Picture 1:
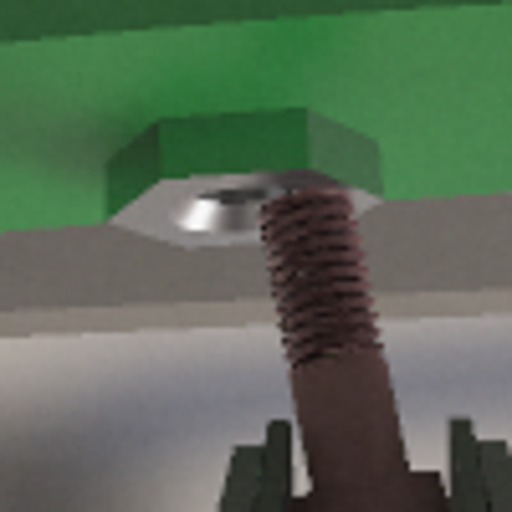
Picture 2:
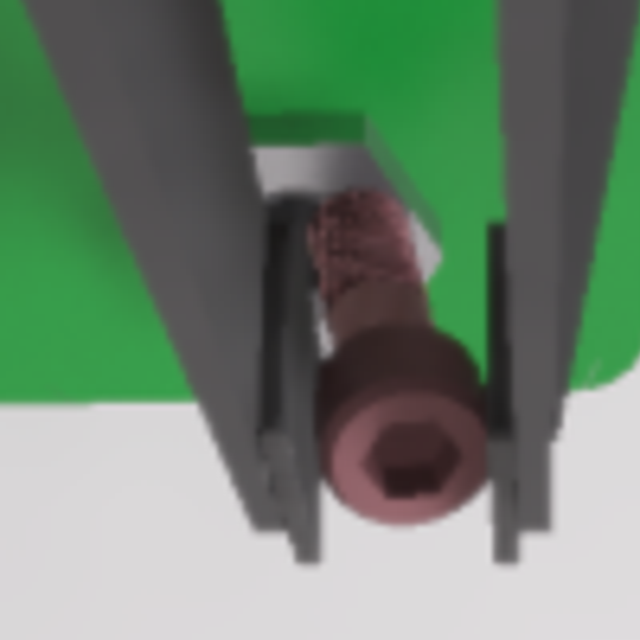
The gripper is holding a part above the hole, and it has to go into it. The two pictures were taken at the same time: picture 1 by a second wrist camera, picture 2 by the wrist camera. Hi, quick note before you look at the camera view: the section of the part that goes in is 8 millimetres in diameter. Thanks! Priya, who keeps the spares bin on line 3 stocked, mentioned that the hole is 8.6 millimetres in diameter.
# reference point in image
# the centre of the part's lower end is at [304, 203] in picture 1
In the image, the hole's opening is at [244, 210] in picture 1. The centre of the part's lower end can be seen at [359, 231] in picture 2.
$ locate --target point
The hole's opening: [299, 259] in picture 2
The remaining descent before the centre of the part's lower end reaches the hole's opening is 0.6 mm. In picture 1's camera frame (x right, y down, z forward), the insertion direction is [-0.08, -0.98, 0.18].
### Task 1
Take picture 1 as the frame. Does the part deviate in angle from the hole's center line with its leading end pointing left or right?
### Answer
Left

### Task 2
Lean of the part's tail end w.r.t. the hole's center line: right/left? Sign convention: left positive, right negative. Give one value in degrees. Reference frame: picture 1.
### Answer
-7

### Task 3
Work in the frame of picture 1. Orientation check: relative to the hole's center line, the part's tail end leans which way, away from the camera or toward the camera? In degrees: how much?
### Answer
Toward, 2 deg

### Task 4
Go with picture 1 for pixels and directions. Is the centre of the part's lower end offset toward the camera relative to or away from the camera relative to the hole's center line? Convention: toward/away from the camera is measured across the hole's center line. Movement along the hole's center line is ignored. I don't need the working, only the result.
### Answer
Toward
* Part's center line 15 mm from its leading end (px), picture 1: [340, 384]
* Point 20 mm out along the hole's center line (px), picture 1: [260, 454]
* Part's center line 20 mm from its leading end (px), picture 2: [391, 371]
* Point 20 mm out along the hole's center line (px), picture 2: [292, 408]
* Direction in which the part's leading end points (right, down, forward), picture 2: [-0.18, -0.68, 0.71]
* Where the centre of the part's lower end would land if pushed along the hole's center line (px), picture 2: [359, 227]
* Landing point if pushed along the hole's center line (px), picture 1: [303, 196]

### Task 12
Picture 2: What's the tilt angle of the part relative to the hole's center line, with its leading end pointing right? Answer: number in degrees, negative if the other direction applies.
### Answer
-7

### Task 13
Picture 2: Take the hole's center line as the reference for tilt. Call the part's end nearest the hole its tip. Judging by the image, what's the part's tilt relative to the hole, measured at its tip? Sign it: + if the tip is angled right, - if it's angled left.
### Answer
-7°

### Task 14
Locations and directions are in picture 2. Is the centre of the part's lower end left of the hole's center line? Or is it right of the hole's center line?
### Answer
Right

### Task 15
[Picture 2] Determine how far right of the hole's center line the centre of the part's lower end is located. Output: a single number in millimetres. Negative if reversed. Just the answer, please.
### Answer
4.6
